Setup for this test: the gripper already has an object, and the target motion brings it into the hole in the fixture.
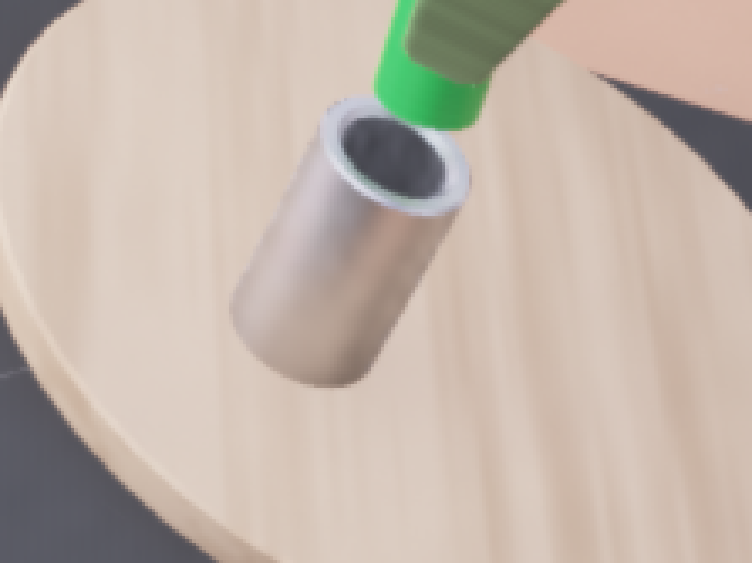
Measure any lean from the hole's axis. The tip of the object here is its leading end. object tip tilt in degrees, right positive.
9

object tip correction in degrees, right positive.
-9

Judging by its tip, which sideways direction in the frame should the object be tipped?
Left

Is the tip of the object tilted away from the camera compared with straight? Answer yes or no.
no

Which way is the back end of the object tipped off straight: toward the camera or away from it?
The back end is tipped away from the camera.

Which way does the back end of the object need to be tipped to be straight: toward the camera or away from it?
The back end needs to be tipped toward the camera.
